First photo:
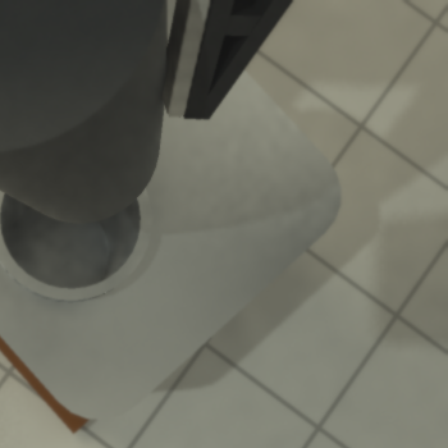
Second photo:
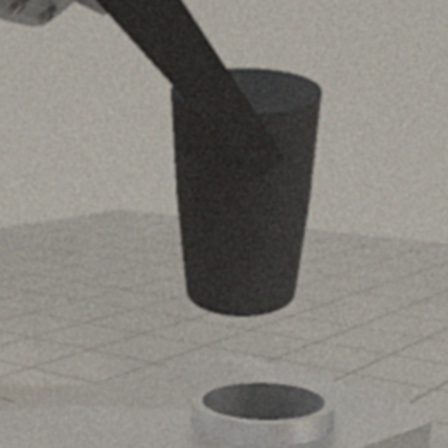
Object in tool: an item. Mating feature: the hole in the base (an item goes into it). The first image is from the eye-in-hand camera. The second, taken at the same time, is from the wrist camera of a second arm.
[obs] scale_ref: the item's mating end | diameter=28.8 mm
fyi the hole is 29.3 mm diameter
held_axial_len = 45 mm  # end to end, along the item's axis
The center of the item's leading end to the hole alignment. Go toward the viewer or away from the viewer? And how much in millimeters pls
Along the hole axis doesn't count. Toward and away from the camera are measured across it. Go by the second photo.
away, 1 mm

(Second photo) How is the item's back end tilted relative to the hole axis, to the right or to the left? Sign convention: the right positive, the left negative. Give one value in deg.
0

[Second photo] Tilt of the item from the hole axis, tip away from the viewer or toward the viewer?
away

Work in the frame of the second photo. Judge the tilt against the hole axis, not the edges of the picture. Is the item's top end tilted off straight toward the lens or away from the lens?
Toward the lens, 16 degrees.
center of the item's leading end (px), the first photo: [82, 148]
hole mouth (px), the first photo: [70, 218]
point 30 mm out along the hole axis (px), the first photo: [86, 177]
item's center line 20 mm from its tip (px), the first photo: [57, 99]
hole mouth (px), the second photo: [263, 400]
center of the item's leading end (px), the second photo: [240, 290]
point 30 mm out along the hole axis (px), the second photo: [267, 274]
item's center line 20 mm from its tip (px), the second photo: [242, 207]
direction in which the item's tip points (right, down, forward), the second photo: [0.01, 0.80, 0.60]
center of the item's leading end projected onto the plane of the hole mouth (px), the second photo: [238, 400]
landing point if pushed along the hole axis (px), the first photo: [69, 190]

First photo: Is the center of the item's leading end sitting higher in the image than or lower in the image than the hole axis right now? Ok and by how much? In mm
higher, 6 mm
